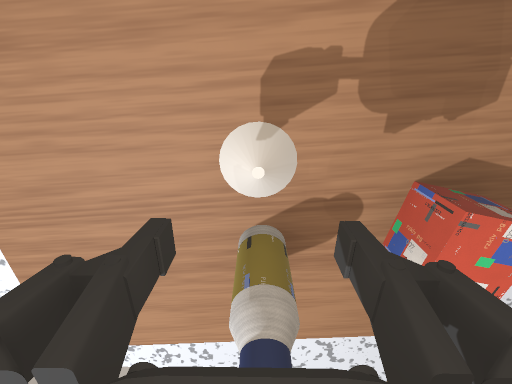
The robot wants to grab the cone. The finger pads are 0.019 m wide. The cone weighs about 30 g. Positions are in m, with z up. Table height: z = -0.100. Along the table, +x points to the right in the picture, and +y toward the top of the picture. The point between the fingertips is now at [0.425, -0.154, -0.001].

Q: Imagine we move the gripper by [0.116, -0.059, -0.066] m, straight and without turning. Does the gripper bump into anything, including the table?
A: Yes.

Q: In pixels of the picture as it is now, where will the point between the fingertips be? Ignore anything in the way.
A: [403, 253]

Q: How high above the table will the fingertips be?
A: 0.033 m
